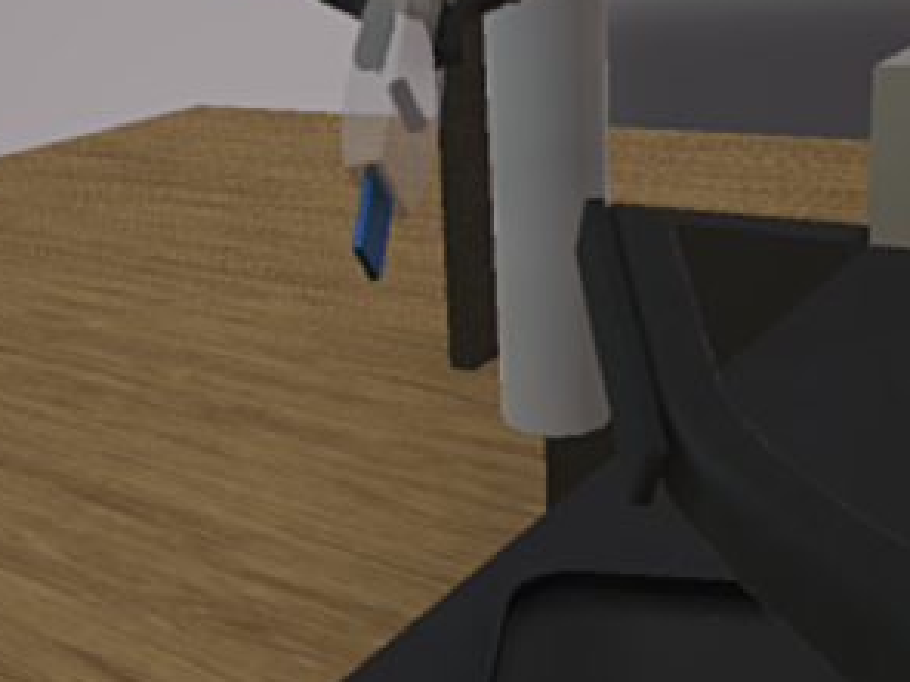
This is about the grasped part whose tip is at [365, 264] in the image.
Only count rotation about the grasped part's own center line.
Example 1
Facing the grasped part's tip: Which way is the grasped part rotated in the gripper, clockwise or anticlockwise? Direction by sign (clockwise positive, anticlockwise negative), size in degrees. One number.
-14.0
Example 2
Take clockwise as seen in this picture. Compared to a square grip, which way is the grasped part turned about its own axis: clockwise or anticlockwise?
Anticlockwise
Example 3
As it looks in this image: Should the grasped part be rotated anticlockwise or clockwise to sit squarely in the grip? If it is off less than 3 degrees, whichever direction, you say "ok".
Clockwise
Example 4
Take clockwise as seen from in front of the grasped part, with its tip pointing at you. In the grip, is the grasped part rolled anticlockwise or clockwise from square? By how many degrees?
14.0 degrees anticlockwise
